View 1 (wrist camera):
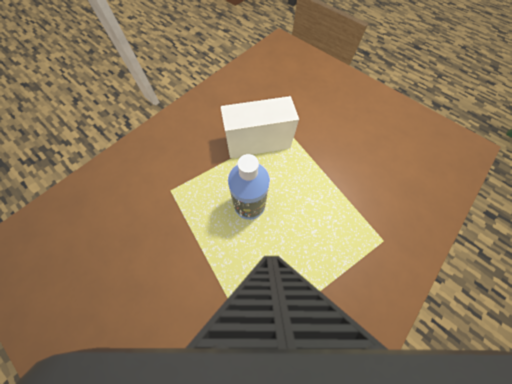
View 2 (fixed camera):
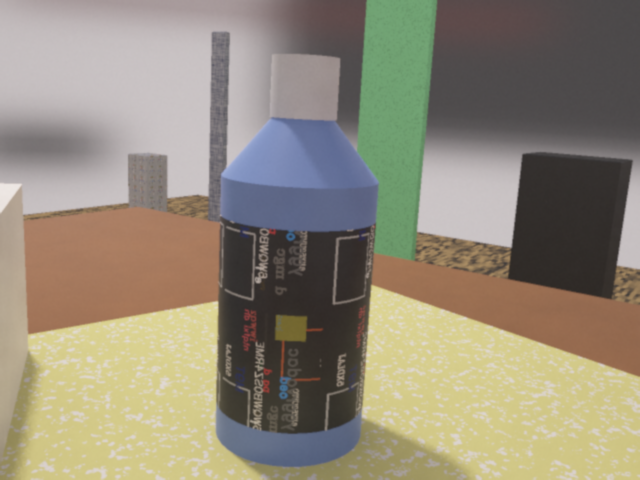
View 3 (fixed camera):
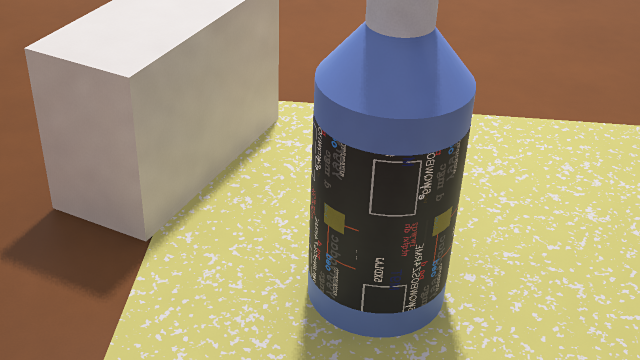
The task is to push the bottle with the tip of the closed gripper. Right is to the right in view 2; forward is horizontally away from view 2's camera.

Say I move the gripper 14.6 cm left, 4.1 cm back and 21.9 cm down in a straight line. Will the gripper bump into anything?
Yes.
